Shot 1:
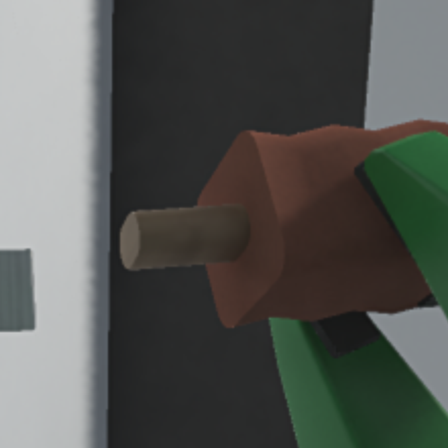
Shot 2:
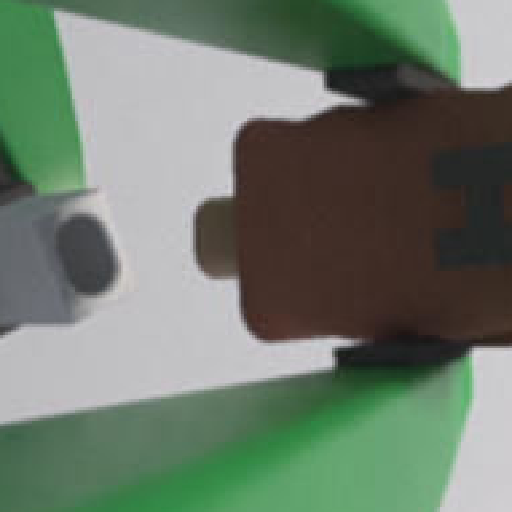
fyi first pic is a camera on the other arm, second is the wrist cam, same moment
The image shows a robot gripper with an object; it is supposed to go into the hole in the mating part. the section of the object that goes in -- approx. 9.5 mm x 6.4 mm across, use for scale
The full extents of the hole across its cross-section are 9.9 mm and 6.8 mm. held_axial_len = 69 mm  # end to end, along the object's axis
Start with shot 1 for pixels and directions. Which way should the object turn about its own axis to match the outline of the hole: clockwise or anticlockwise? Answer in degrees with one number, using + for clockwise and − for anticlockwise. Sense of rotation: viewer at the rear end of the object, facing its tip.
-22

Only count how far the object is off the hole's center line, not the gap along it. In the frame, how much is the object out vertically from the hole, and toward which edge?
6.4 mm, toward the top edge

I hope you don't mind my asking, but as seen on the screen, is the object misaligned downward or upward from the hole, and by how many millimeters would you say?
Upward, 6.4 mm

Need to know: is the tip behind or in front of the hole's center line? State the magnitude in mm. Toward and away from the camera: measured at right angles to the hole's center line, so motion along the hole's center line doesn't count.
Behind, 1.6 mm

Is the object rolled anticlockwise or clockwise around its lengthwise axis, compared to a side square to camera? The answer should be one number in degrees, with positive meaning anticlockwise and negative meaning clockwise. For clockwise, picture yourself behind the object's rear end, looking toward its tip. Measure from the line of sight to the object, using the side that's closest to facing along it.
-26

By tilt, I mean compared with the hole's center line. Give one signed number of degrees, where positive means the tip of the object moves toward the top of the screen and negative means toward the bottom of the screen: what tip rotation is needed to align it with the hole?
3

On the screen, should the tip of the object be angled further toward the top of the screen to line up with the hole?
Yes
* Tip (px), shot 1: (129, 241)
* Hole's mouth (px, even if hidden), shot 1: (24, 292)
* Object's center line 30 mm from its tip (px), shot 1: (342, 225)
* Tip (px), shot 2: (213, 239)
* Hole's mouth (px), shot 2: (88, 255)
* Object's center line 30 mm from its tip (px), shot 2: (418, 220)
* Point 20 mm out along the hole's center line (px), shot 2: (198, 249)
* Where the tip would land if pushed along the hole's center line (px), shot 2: (133, 244)
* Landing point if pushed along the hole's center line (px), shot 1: (21, 244)
